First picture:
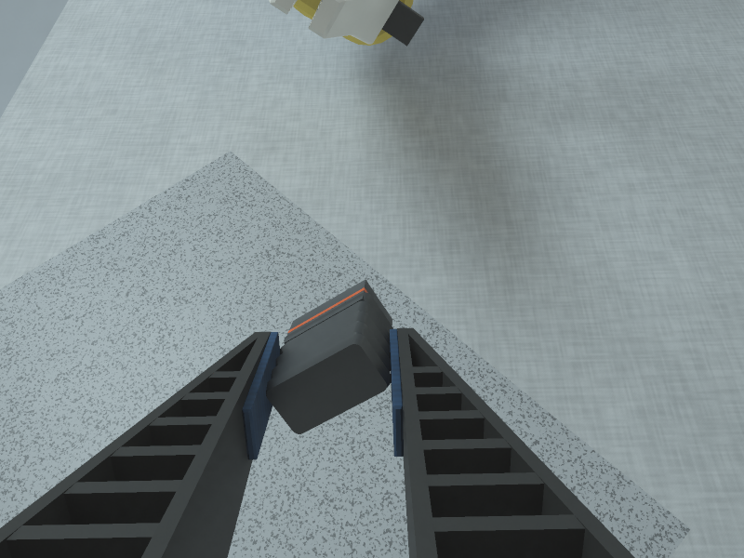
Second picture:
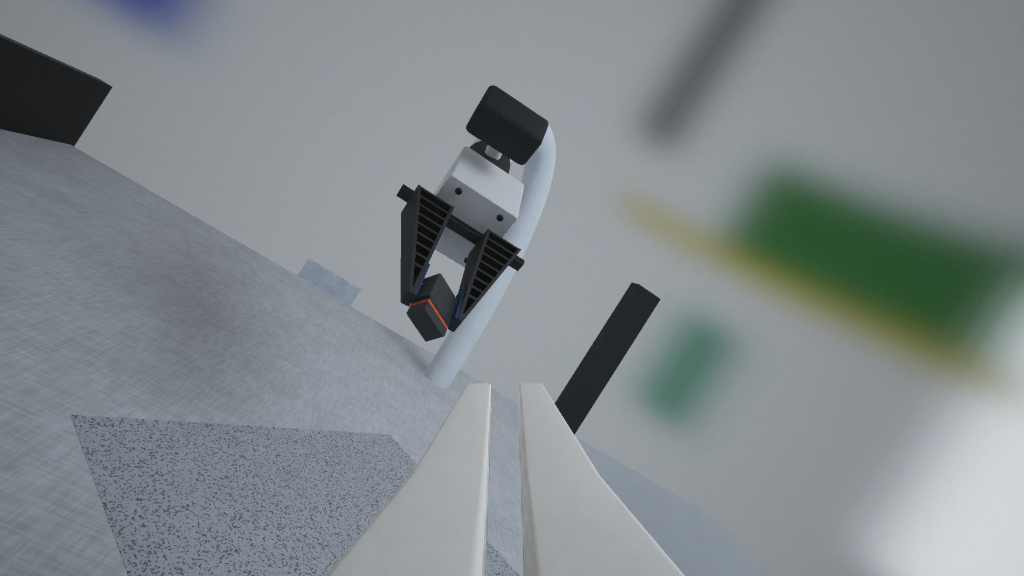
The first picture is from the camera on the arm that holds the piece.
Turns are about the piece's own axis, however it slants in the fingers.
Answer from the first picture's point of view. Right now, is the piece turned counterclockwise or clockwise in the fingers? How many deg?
counterclockwise, 30°
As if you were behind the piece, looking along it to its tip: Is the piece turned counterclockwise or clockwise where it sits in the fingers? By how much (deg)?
counterclockwise, 30°
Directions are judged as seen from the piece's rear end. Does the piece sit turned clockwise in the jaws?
no
